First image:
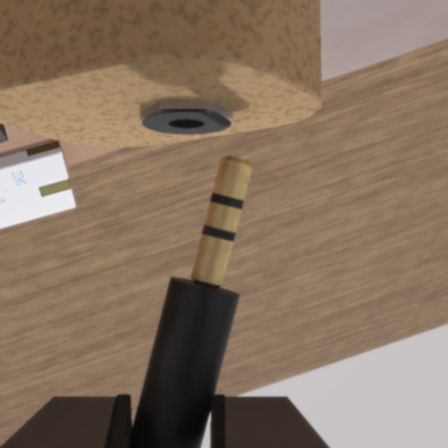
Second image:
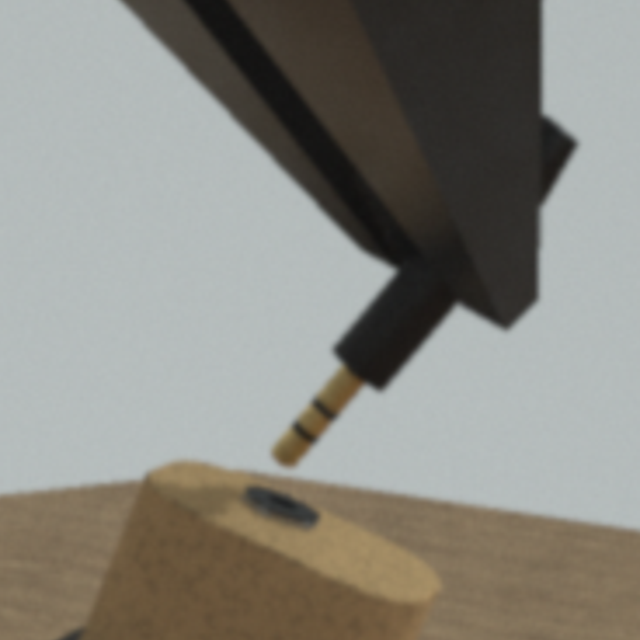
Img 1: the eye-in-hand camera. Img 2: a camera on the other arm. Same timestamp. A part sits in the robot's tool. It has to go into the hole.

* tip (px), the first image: [237, 158]
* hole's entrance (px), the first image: [186, 123]
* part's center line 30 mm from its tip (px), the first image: [168, 431]
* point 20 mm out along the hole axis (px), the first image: [185, 315]
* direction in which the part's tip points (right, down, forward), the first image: [0.25, -0.97, -0.02]
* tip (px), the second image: [280, 461]
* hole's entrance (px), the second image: [282, 502]
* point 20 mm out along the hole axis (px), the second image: [350, 340]
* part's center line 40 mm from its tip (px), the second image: [509, 191]
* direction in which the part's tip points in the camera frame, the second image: [-0.61, 0.72, 0.33]
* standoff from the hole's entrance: 3.1 mm
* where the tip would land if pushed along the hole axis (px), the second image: [270, 485]
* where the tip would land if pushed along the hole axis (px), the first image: [237, 129]
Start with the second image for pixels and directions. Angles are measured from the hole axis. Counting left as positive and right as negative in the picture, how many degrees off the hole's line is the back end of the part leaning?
-17°
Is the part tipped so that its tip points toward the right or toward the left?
Its tip points toward the left.
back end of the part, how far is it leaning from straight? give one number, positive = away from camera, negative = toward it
-3°
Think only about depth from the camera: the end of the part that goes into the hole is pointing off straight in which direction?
Away from the camera
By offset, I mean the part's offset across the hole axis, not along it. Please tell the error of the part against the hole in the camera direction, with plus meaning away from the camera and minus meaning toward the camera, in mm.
+5.6 mm
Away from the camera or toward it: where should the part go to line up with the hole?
Toward it
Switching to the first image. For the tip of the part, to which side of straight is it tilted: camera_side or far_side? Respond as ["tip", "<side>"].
["tip", "camera_side"]
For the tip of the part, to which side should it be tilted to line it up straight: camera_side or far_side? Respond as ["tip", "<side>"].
["tip", "far_side"]
